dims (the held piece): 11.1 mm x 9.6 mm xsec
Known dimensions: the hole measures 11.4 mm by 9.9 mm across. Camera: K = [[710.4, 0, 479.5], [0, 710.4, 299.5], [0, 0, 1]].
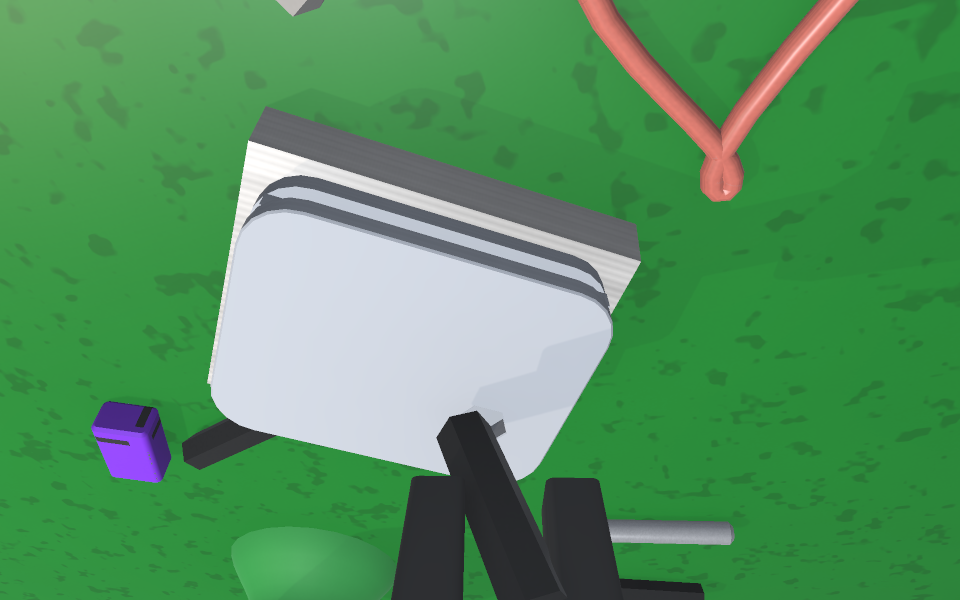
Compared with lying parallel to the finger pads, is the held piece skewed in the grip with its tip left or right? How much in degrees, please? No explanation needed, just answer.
left, 18°
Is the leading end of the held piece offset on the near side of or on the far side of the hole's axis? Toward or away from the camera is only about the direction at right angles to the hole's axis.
near side
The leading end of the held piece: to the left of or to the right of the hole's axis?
left
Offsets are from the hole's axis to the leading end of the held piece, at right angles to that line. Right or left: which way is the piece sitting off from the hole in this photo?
left
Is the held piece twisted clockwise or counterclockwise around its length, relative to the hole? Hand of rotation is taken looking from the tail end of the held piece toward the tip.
counterclockwise
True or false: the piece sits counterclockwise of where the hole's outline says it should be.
True.
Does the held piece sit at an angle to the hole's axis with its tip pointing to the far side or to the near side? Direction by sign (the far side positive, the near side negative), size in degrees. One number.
1
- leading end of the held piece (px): (463, 431)
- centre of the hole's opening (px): (480, 426)
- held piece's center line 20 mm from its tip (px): (497, 510)
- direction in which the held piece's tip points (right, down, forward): [-0.31, -0.54, 0.78]
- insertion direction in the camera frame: [0.00, -0.58, 0.81]
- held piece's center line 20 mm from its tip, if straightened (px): (461, 515)
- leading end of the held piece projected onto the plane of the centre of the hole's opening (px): (463, 415)
